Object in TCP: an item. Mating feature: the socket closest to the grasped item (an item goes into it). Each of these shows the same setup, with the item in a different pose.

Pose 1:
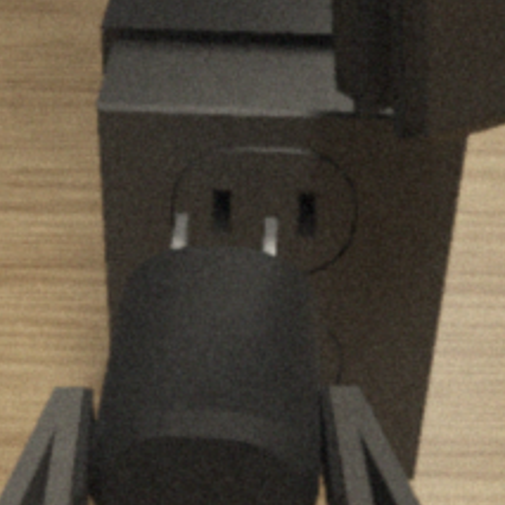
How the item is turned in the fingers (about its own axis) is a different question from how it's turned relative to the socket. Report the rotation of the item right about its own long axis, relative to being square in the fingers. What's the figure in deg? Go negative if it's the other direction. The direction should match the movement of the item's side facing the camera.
0

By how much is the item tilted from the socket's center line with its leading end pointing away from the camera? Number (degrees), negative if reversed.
0

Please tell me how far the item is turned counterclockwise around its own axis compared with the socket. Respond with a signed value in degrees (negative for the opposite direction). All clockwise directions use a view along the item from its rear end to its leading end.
0

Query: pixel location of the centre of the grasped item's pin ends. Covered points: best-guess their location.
[226, 233]

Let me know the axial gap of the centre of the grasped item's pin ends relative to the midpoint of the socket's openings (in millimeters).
7.6 mm

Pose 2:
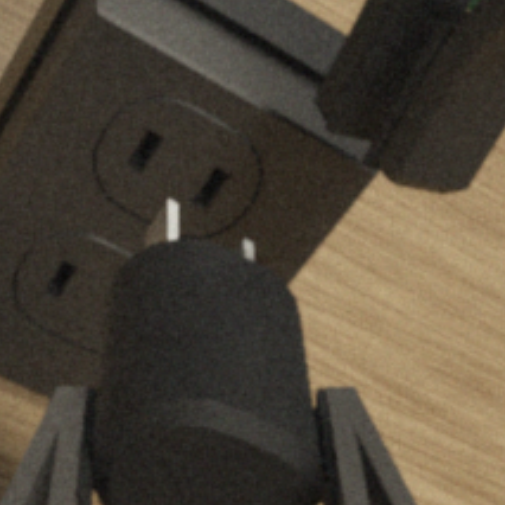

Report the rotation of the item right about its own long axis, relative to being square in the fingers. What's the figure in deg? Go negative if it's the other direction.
31

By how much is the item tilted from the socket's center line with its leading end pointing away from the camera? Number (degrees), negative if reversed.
0

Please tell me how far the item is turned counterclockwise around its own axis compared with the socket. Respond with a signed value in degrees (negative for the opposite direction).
0

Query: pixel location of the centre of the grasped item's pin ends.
[199, 236]

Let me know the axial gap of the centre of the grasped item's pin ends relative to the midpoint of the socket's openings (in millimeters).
26.0 mm

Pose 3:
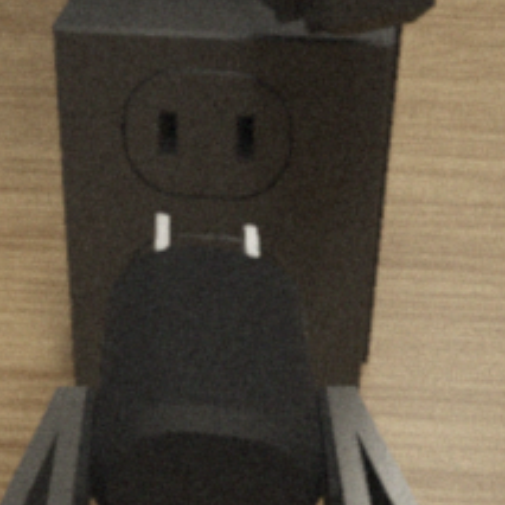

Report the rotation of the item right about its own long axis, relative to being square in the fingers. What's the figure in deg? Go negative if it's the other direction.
9

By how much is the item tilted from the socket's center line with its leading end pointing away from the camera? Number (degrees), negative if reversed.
-2

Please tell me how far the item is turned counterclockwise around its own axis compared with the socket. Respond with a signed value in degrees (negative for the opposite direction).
-9

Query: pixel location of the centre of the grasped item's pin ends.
[203, 238]

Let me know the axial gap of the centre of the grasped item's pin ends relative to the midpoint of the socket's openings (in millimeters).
27.6 mm

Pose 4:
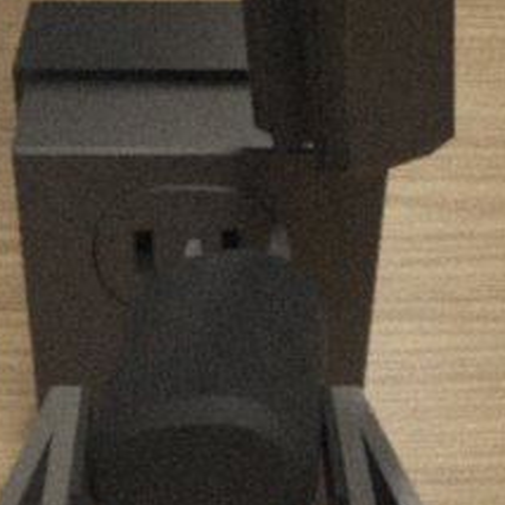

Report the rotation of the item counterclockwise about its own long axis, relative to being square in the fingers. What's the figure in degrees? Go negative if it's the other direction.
15

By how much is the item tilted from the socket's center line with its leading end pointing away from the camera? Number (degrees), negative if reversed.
3

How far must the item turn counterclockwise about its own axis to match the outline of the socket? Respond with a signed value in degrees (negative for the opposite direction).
-15

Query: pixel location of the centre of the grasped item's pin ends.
[240, 249]

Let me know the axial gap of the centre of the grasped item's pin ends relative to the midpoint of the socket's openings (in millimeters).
1.4 mm

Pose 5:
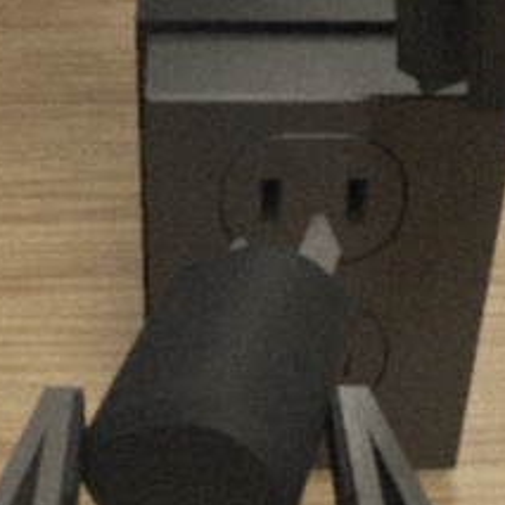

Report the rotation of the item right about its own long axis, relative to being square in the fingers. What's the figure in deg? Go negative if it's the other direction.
-27

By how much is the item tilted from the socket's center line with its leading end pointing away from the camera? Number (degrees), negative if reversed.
3

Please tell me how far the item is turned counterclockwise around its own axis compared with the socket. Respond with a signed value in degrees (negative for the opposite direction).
27

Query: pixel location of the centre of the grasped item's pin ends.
[287, 244]

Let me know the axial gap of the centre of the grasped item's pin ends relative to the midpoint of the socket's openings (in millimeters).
8.1 mm

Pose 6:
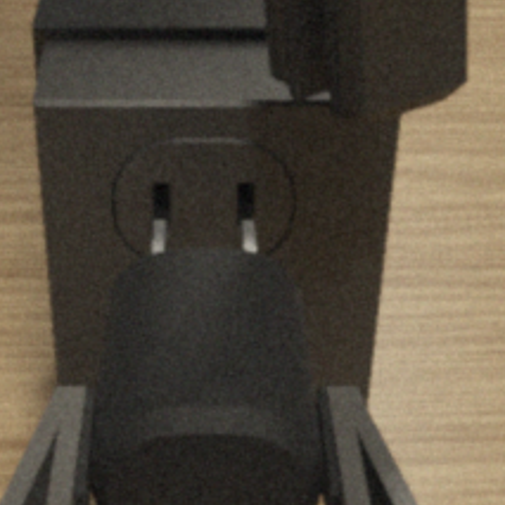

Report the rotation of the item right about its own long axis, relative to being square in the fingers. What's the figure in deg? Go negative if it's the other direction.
0

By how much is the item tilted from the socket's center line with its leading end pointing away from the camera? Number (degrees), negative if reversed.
0

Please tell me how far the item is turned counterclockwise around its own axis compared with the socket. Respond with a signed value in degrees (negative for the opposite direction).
0

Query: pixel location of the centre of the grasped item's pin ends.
[203, 238]

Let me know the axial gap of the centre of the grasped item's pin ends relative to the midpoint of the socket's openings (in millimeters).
9.3 mm

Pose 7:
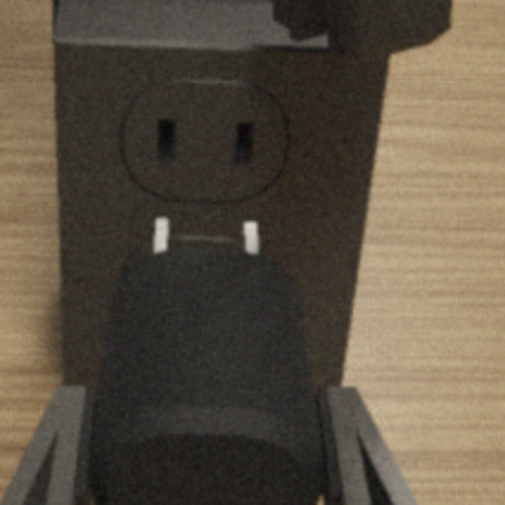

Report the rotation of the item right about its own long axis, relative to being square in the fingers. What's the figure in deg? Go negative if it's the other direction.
2

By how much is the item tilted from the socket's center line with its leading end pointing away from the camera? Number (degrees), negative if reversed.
0

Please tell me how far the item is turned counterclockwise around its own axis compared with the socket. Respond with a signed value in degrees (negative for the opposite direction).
0

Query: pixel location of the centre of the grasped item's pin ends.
[205, 238]

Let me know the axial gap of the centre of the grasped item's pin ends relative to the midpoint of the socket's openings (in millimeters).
30.0 mm

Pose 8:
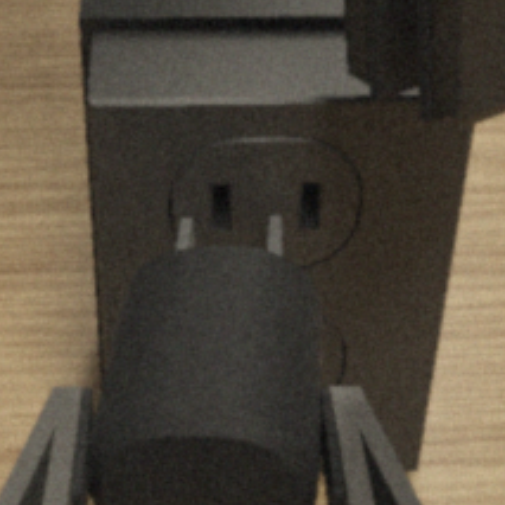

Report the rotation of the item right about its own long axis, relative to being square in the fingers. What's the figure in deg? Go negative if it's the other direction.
-5

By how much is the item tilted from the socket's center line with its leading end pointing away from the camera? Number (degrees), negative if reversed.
2

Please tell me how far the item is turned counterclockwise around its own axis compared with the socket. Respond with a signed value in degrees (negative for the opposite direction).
5

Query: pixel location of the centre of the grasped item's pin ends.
[232, 234]

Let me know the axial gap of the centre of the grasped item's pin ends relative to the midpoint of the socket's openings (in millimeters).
1.0 mm
